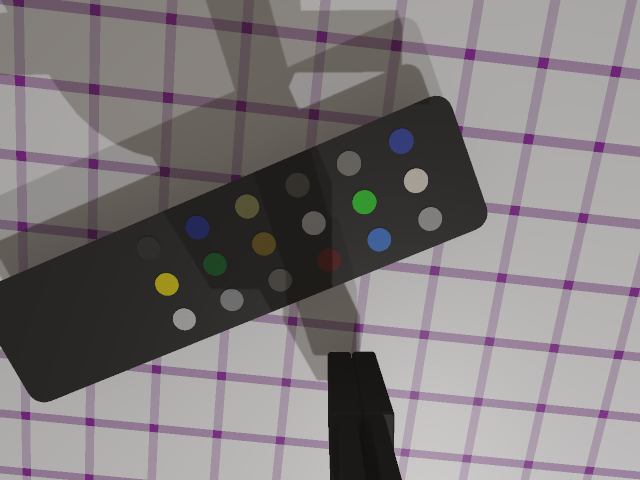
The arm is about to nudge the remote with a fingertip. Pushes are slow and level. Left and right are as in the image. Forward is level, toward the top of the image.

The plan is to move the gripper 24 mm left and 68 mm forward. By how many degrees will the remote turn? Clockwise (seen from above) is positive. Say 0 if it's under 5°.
-34

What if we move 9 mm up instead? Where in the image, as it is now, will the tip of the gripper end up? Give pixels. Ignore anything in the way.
[353, 402]

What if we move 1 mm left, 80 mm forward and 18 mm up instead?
[356, 125]
